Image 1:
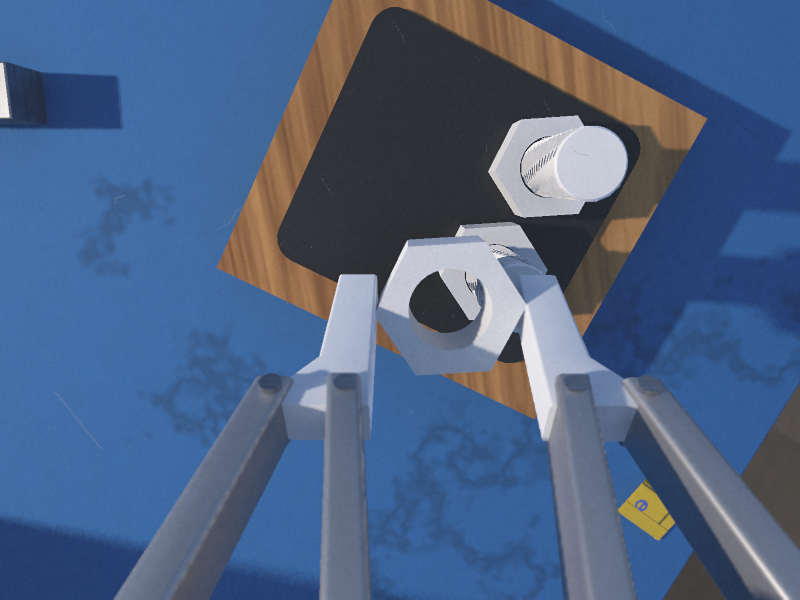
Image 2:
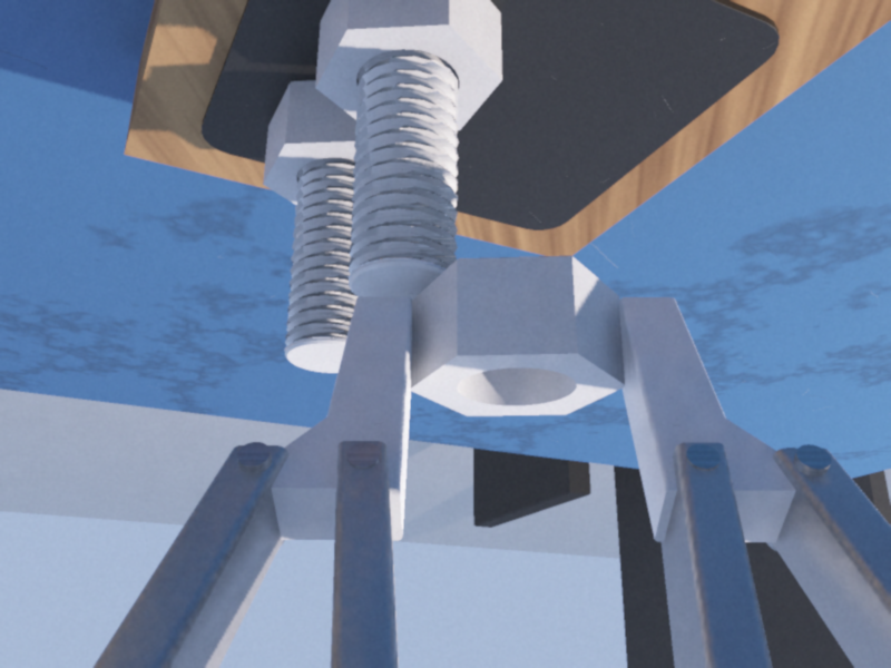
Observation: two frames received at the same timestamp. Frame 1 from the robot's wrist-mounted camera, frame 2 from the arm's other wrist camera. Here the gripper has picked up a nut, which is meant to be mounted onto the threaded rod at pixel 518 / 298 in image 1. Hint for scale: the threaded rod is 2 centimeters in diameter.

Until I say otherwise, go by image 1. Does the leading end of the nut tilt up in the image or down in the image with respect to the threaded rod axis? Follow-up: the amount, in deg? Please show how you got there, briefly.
Leading end at (445, 296)
10 mm back along its center line: (448, 304)
If it were straight, that would be at (448, 304)
The difference has a component of 0.0 px up in the image
At about 3.86 px/mm, that's 0.0 / 3.86 = 0.0 mm
Its tail end leans asin(0.0 / 10) = 0° that way
Answer: 0°
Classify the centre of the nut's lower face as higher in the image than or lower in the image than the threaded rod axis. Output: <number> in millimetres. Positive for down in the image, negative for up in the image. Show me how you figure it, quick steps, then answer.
Leading end at (445, 296), threaded rod at (518, 298)
Gap along the axis ≈ 1.3 mm
Pushed straight on, it lands at (445, 295)
Its miss has a component of 2.9 px up in the image
Scale that way ≈ 3.6 px/mm
Offset = 2.9 / 3.6 = 0.8 mm
Answer: -0.8
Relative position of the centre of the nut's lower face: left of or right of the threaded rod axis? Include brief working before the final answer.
Leading end at (445, 296), threaded rod at (518, 298)
Gap along the axis ≈ 1.3 mm
Pushed straight on, it lands at (445, 295)
Its miss has a component of 73.1 px left
Scale that way ≈ 3.67 px/mm
Offset = 73.1 / 3.67 = 19.9 mm
Answer: left
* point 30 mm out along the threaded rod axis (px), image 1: (543, 325)
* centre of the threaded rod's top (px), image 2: (402, 288)
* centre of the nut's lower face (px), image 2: (514, 297)
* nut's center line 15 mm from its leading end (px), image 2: (516, 376)
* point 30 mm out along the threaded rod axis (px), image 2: (398, 453)
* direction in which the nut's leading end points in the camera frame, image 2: [0.01, -0.93, 0.38]
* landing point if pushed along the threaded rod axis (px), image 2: (514, 290)
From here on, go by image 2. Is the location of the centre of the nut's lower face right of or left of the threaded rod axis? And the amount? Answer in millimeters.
right, 19.9 mm
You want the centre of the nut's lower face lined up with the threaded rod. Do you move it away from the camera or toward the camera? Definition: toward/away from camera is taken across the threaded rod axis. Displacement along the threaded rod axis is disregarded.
toward
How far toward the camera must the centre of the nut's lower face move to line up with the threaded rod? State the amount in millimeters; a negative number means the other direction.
0.9
